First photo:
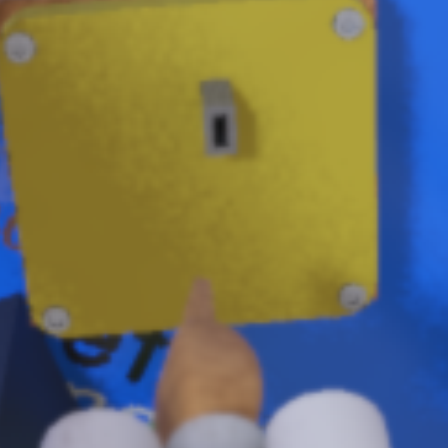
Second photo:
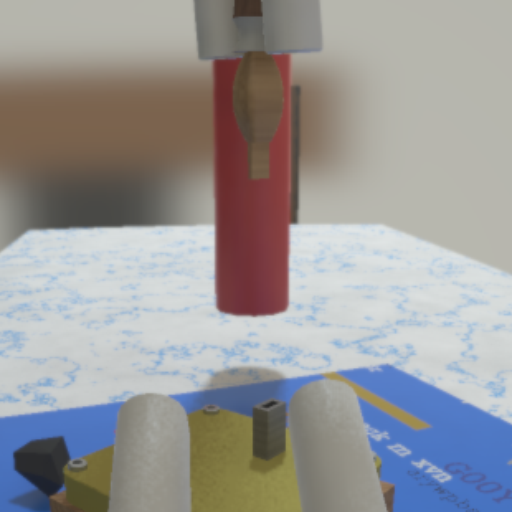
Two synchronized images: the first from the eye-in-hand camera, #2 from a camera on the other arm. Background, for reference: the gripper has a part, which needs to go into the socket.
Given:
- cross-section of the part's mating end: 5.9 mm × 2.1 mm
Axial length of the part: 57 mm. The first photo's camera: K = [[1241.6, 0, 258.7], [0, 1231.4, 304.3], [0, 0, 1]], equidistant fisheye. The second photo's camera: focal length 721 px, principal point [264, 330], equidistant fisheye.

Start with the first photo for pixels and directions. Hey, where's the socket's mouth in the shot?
[220, 131]

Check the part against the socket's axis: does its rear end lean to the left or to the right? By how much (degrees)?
1° right

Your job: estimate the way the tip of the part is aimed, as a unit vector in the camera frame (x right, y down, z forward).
[-0.09, -0.53, 0.85]

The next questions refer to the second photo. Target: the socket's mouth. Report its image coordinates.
[269, 404]

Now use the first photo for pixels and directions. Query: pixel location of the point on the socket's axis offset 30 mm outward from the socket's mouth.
[229, 195]

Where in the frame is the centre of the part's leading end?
[196, 295]

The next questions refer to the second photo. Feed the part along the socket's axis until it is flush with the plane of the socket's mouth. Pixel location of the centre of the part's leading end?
[257, 398]

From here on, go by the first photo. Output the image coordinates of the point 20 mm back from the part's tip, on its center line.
[205, 380]

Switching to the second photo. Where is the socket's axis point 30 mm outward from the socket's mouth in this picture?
[271, 307]

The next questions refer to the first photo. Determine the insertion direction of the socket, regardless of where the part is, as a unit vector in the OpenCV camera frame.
[-0.08, -0.48, 0.87]

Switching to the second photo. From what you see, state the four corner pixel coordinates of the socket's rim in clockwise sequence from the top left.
[260, 406], [272, 400], [279, 402], [266, 408]

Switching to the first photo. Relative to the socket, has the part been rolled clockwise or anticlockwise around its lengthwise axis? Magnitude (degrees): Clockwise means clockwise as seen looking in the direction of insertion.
Unclear from this view: somewhere between 29° clockwise and 1° anticlockwise. A closer look or another angle would help.

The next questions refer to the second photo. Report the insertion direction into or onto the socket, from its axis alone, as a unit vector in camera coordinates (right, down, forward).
[-0.01, 0.97, 0.26]

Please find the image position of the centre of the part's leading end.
[259, 178]

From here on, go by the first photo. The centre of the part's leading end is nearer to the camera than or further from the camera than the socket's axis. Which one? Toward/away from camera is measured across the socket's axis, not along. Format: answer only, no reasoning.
Nearer

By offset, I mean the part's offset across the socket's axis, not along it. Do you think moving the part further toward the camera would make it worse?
Yes

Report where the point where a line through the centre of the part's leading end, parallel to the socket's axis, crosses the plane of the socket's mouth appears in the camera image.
[185, 123]

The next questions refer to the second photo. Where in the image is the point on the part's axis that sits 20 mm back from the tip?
[258, 109]

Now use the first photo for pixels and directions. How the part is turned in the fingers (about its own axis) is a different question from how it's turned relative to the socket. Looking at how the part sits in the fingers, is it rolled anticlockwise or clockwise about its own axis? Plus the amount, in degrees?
Unclear from this view: somewhere between 42° clockwise and 12° clockwise. A closer look or another angle would help.

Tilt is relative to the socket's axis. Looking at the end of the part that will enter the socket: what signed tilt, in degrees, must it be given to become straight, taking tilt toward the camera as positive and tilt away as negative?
-3°

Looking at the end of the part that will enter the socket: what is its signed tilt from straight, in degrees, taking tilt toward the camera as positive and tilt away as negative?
3°

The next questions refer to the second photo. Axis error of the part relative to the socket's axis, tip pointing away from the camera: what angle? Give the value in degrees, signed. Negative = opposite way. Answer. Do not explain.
3

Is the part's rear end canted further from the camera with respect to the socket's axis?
No
